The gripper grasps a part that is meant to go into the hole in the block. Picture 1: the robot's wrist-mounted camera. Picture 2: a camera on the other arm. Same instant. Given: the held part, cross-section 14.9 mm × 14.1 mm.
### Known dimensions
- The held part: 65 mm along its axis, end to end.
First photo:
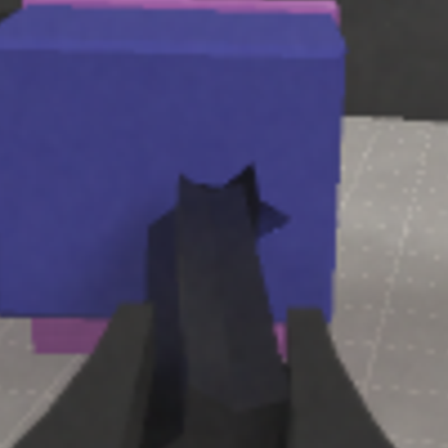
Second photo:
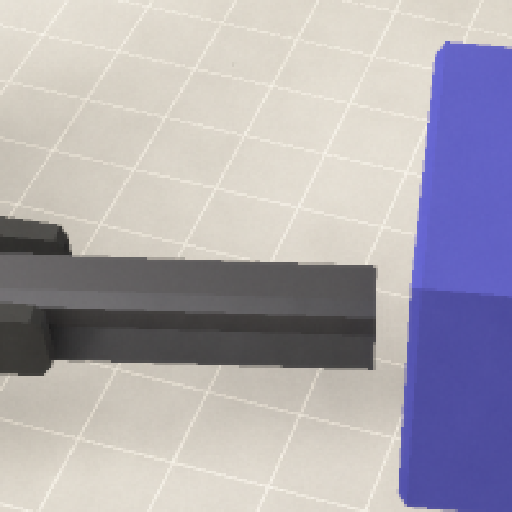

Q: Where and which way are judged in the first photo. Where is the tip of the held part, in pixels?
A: (202, 219)

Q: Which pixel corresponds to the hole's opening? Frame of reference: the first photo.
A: (231, 219)

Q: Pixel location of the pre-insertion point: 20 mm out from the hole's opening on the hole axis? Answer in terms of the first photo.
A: (227, 267)

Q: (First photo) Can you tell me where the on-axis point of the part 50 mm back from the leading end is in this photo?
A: (217, 376)

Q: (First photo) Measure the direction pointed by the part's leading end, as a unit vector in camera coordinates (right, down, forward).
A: [-0.09, -0.28, 0.95]

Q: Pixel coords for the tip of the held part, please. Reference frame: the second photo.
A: (375, 318)

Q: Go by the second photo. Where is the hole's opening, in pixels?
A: (409, 350)

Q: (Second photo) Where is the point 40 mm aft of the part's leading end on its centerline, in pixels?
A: (106, 310)

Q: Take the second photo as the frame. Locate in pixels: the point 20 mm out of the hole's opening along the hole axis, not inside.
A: (276, 338)

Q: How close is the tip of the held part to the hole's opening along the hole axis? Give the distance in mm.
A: 5.6 mm

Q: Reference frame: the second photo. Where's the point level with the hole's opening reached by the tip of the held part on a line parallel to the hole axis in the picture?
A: (412, 321)

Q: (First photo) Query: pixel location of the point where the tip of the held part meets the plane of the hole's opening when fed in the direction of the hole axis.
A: (203, 207)

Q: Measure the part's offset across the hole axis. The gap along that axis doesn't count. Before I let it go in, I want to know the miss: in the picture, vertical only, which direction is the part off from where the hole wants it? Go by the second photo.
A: Up

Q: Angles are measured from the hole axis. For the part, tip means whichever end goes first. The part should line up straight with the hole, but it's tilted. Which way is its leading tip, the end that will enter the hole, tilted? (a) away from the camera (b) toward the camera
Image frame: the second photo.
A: a

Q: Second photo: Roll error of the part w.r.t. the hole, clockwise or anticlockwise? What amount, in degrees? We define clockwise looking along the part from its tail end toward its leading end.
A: Clockwise, 28.4°

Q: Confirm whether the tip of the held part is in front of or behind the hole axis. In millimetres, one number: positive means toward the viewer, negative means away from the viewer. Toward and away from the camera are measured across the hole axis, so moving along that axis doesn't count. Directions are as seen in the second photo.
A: -1.8

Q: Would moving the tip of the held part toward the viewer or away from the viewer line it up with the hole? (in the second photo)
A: Toward

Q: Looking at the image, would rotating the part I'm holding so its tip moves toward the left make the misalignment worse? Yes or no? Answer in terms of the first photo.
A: Yes

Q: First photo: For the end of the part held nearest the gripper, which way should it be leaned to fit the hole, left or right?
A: left
